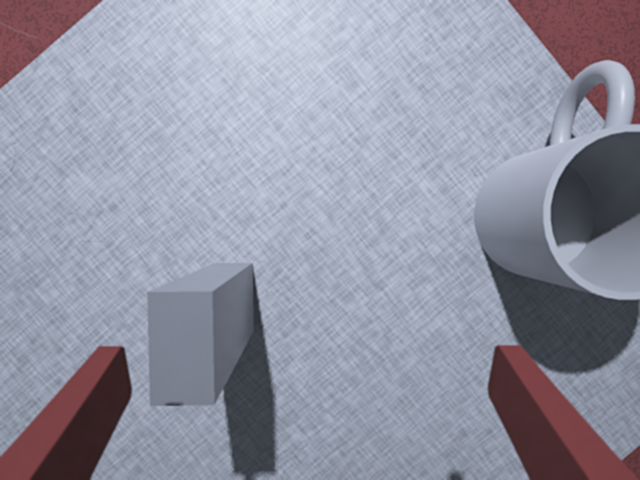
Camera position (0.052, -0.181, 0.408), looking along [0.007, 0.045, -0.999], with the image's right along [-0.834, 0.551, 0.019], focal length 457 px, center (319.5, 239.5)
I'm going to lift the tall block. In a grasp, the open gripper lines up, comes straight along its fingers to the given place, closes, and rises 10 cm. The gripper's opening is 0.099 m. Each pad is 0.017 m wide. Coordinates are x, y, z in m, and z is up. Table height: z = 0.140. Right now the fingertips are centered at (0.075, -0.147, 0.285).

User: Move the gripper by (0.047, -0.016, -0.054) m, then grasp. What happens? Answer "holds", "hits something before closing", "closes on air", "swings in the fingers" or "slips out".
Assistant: holds
